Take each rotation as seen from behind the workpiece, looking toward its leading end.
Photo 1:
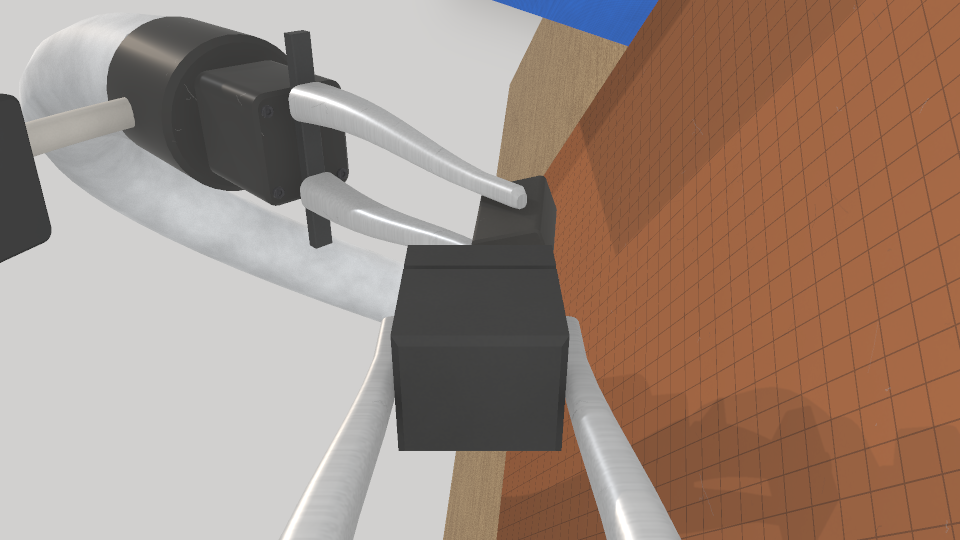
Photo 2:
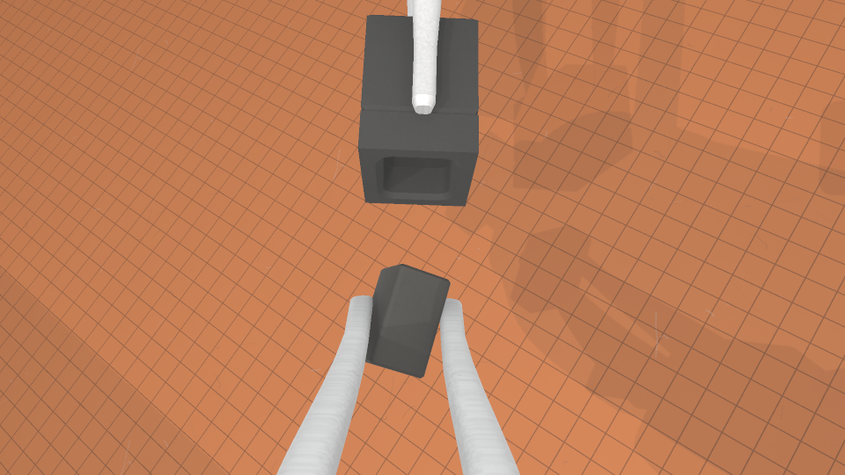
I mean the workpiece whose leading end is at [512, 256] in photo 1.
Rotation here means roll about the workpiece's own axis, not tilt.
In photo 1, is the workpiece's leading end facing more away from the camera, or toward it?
toward

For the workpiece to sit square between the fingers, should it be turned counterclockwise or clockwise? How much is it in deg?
counterclockwise, 18°
